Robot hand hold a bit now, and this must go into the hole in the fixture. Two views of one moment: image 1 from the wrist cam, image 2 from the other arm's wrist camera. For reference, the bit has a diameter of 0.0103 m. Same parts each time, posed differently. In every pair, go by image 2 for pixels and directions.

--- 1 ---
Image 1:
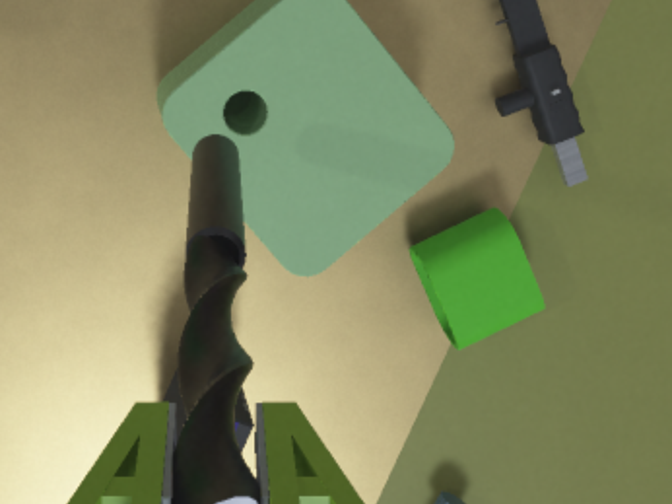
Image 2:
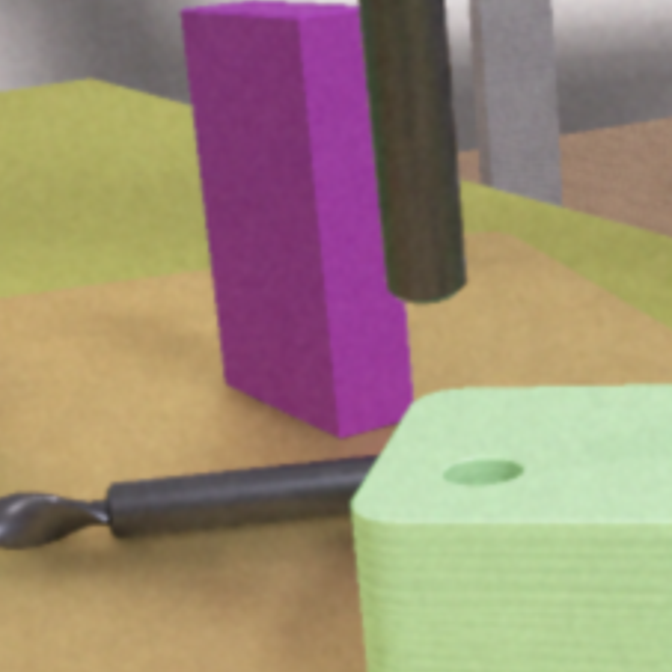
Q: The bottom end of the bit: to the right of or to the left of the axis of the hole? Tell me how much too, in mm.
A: 5 mm left
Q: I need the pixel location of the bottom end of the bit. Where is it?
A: (427, 291)
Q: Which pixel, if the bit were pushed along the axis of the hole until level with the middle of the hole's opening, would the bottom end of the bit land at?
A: (444, 500)
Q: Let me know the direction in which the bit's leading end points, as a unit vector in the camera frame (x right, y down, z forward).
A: [0.09, 0.88, 0.46]
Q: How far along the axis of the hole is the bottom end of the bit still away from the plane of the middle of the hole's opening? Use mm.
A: 28 mm

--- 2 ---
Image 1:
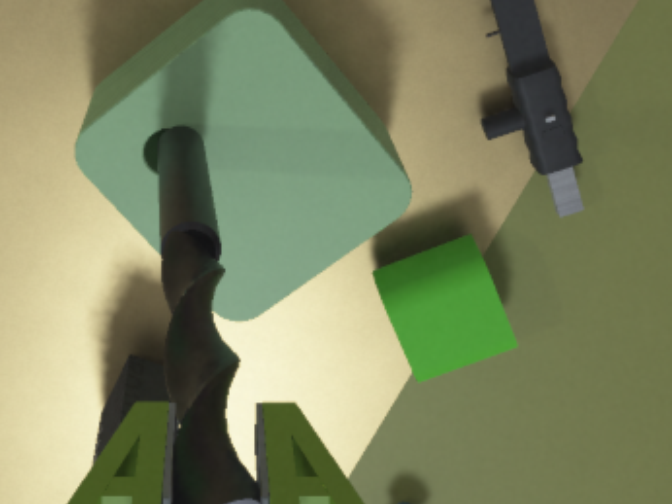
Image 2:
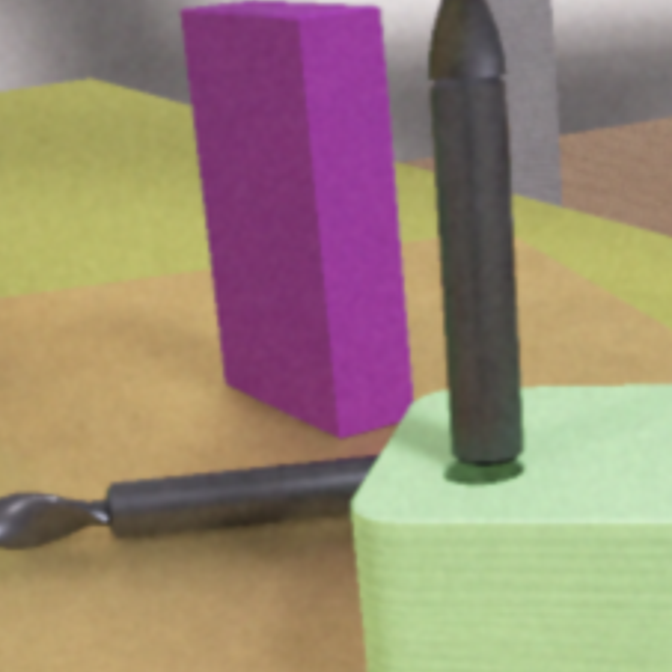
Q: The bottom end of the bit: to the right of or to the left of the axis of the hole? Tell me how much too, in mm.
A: 1 mm right
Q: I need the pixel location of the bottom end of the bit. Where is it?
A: (488, 458)
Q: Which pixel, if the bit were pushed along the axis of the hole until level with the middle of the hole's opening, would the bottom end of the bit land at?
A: (488, 462)
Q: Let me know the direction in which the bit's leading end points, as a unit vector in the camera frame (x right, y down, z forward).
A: [0.07, 0.97, 0.23]
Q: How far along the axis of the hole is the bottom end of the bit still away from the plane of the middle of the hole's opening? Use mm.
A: 1 mm

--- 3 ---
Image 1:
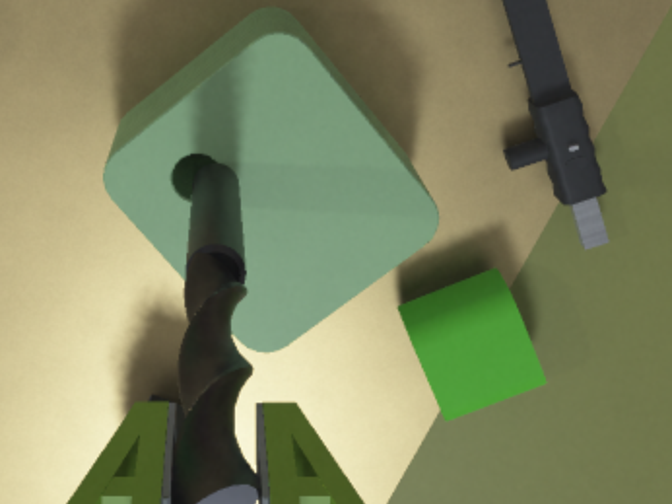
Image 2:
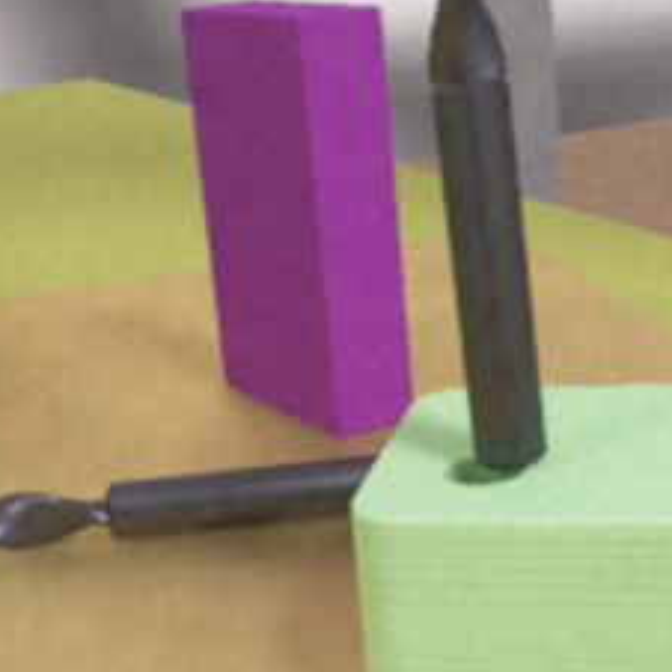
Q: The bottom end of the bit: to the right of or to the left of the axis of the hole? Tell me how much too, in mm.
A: 4 mm right
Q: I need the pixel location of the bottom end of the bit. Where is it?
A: (511, 461)
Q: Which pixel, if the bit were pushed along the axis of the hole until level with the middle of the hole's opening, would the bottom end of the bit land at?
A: (512, 464)
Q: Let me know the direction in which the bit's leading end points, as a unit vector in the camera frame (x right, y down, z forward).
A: [0.13, 0.96, 0.26]
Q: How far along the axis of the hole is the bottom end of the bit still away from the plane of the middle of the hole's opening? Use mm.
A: 0 mm

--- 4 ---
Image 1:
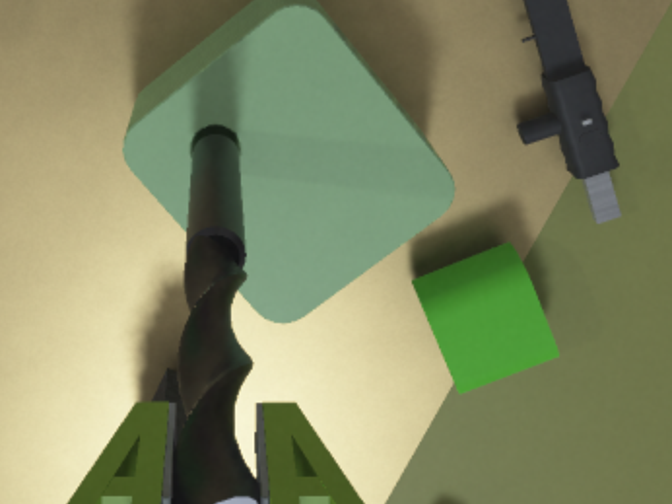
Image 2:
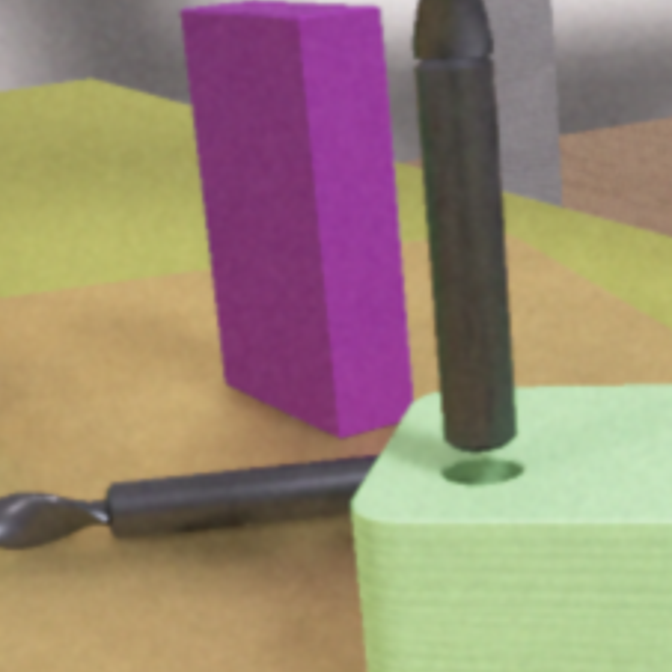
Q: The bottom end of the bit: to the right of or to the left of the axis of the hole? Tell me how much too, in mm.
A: 0 mm
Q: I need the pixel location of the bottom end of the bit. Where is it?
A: (480, 442)
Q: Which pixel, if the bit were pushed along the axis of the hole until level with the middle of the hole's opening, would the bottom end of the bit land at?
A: (482, 470)
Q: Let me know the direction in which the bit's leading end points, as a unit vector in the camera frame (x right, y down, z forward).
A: [0.08, 0.95, 0.31]
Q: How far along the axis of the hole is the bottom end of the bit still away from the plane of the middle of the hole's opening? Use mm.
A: 4 mm
